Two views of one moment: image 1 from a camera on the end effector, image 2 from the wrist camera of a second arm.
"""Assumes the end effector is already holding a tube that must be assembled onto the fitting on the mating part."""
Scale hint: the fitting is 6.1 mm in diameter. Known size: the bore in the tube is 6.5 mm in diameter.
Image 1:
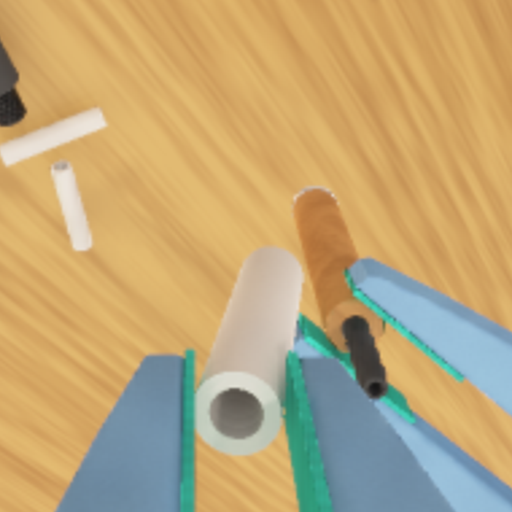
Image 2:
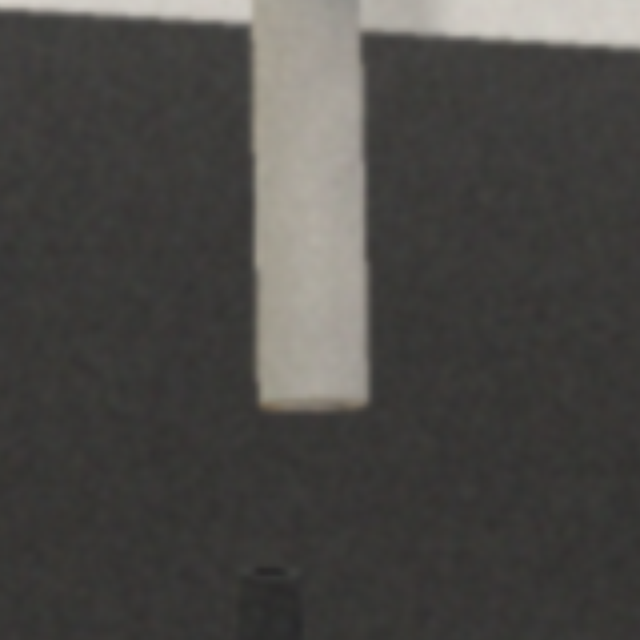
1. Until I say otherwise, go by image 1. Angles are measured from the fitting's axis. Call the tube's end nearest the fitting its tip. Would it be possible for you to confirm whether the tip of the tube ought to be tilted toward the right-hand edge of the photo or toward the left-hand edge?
It ought to be tilted toward the left-hand edge.
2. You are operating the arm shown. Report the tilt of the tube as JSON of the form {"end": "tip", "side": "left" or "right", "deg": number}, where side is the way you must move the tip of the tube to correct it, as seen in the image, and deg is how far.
{"end": "tip", "side": "left", "deg": 7}
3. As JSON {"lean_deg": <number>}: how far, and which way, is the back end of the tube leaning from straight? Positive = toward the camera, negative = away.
{"lean_deg": 9}
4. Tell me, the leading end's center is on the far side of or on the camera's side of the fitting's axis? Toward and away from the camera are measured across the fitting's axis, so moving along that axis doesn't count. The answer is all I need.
Camera's side
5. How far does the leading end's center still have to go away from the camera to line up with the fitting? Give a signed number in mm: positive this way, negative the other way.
32.8
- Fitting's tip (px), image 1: (375, 388)
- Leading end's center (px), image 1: (271, 275)
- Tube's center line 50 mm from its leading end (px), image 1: (239, 402)
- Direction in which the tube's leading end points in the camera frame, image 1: [0.16, -0.22, 0.96]
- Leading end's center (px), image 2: (313, 405)
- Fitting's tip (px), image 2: (270, 571)
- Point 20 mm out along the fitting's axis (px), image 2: (275, 306)
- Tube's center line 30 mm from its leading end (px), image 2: (307, 106)
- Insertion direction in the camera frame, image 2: [-0.01, 0.99, 0.15]
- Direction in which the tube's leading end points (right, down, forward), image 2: [0.02, 1.00, -0.04]
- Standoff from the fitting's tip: 9.5 mm
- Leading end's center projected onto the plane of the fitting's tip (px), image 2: (311, 500)
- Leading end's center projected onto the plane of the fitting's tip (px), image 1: (267, 254)
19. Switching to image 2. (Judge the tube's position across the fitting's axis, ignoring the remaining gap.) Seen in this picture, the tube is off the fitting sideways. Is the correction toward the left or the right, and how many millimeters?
Toward the left, 3.4 mm
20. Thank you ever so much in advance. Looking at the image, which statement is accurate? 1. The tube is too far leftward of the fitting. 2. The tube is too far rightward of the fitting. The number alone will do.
2
